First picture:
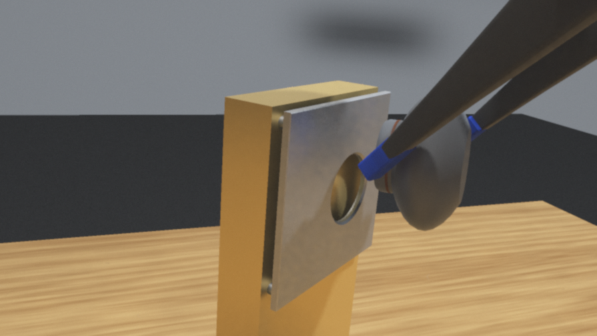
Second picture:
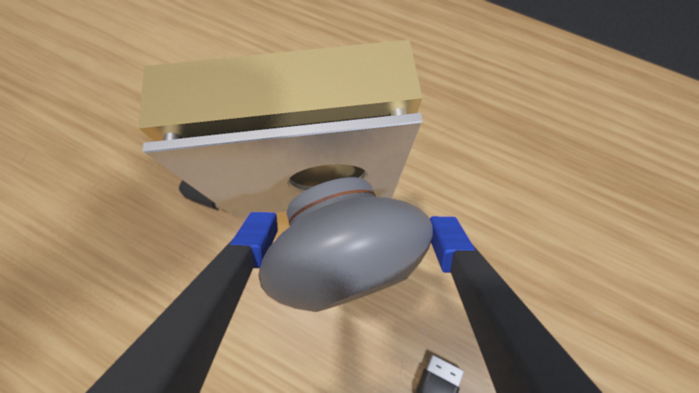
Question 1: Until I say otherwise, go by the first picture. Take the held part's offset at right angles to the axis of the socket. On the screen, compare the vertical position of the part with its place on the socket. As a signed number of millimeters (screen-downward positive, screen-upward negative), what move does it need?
+17.9 mm

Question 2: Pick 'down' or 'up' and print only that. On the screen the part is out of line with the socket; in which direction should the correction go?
down

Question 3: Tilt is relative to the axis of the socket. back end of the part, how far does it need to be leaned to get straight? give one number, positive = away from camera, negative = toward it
-11°

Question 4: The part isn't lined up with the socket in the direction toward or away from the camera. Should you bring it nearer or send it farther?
Farther

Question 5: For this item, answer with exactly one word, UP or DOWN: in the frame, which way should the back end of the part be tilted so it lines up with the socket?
DOWN
